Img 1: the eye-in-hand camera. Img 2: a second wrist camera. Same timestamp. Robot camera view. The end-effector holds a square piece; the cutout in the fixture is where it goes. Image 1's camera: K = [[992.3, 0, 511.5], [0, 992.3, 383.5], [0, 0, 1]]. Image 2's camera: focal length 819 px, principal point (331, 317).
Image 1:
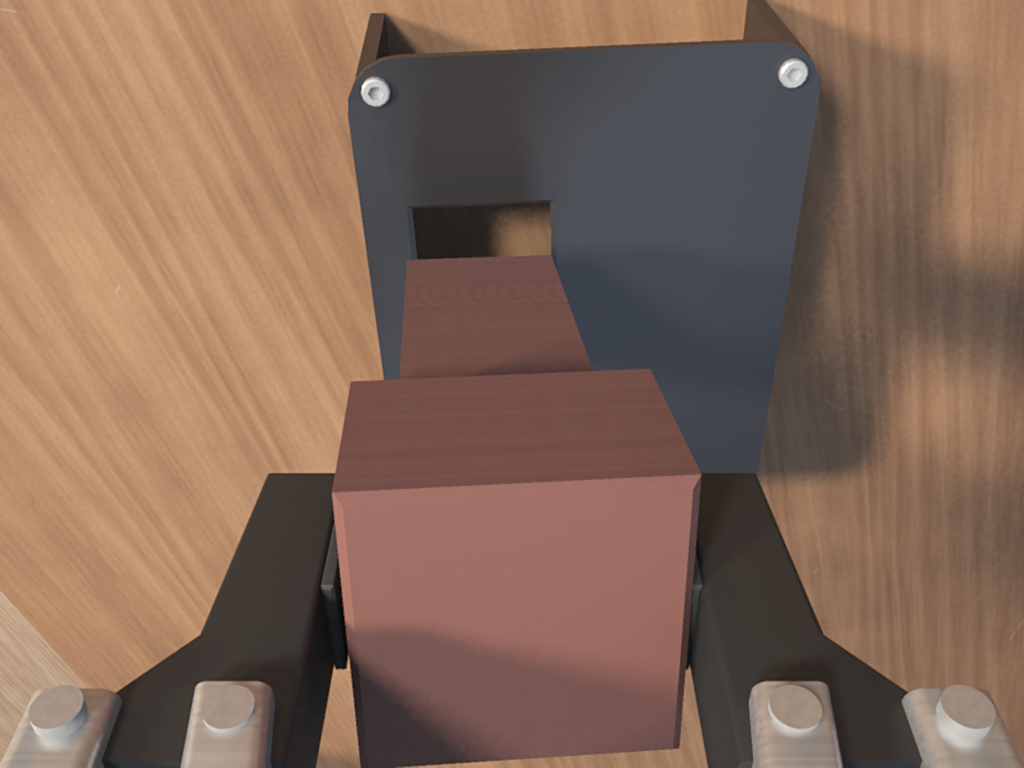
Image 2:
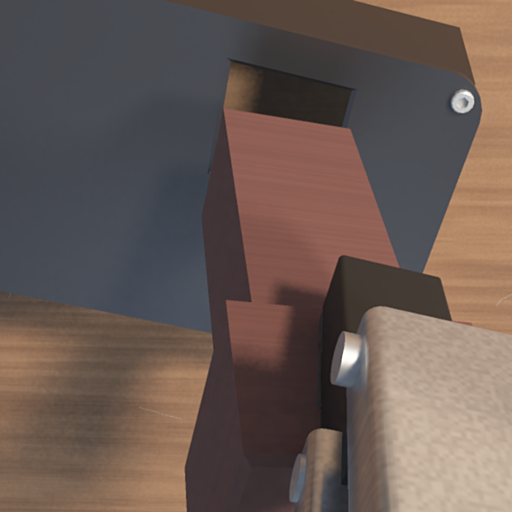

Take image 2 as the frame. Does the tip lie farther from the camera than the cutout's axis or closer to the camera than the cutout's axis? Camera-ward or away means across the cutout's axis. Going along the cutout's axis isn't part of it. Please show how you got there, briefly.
Image 2: tip at (273, 171), cutout at (279, 133)
Image 1: tip at (480, 322), cutout at (484, 267)
Let g be the gap along the axis, d the offset away from image 2's camera, and s the offset to the right in image 2
s ≈ 0.2 mm
In image 2 it looks 7.7 mm out along the axis: 0.44 g + 0.9 d = 7.7
In image 1 it looks 9.9 mm out along the axis: 0.51 g - 0.05 d - 0.86 s = 9.9
Solving: g = 19.6 mm, d = -1.0 mm
=> Closer
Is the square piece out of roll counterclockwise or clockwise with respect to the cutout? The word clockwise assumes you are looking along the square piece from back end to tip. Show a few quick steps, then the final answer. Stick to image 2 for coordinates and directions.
Across its tip, its midline runs from (215, 163) to (328, 179)
Matched to the cutout, that would run from (215, 165) to (329, 178)
So it's rolled about 2° clockwise
=> Clockwise
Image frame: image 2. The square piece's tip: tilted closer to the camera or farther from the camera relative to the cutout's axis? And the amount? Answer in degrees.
3° closer
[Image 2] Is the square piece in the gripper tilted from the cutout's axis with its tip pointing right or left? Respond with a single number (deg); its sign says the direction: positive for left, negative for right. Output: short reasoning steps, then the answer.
Tip at (273, 171)
50 mm back along its center line: (309, 344)
If it were straight, that would be at (246, 326)
The difference has a component of 66.0 px right
At about 6.34 px/mm, that's 66.0 / 6.34 = 10.4 mm
Its back end leans asin(10.4 / 50) = 12° that way, so its tip points left
=> +12
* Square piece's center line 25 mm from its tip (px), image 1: (488, 380)
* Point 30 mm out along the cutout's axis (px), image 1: (488, 356)
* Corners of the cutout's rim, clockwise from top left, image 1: (411, 210), (551, 204), (552, 320), (423, 326)
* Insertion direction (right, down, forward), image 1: [-0.04, -0.61, 0.79]
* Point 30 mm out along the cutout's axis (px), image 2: (267, 202)
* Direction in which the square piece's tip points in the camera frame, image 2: [-0.17, -0.68, 0.71]
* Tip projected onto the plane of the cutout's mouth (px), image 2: (280, 129)
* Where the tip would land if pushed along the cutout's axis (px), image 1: (479, 267)
